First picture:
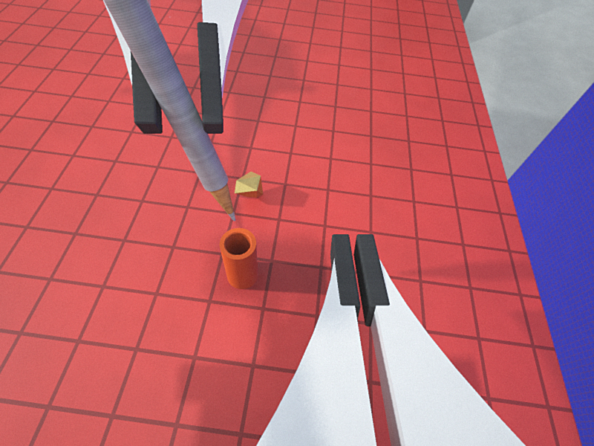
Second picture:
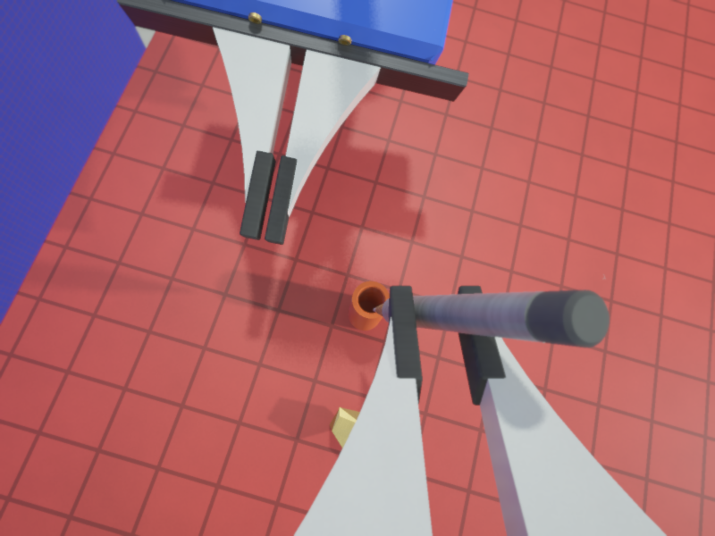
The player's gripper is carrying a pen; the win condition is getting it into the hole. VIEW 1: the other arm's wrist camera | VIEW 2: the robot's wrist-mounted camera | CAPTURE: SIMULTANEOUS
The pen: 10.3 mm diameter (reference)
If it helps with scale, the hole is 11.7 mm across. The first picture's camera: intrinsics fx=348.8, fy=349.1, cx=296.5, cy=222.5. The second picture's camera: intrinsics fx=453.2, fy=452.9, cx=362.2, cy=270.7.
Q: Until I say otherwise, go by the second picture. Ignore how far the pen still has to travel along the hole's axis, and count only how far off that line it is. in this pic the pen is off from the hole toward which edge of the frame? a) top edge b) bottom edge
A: b

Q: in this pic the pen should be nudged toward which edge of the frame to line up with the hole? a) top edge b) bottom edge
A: a

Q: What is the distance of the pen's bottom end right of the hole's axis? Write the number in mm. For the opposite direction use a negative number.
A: 0.3

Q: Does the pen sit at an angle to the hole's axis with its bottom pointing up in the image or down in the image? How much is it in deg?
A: 11° up

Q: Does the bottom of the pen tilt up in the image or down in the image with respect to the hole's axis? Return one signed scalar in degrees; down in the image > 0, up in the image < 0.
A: -11

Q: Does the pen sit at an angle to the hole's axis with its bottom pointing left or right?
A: left

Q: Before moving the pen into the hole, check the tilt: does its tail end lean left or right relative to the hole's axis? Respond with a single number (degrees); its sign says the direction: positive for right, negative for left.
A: 14

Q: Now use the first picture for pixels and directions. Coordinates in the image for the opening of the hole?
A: (237, 243)

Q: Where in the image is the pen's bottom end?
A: (234, 220)

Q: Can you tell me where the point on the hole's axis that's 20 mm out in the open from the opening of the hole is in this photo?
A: (234, 219)

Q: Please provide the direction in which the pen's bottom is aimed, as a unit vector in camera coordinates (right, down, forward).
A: [0.20, 0.66, 0.72]

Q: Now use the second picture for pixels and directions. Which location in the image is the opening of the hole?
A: (371, 299)

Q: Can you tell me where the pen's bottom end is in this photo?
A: (374, 309)

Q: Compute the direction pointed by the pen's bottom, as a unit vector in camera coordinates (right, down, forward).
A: [-0.31, 0.07, 0.95]

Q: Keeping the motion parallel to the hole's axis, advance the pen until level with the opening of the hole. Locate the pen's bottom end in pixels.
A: (372, 314)

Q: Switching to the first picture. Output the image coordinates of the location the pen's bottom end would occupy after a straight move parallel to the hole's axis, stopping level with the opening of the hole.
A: (236, 231)
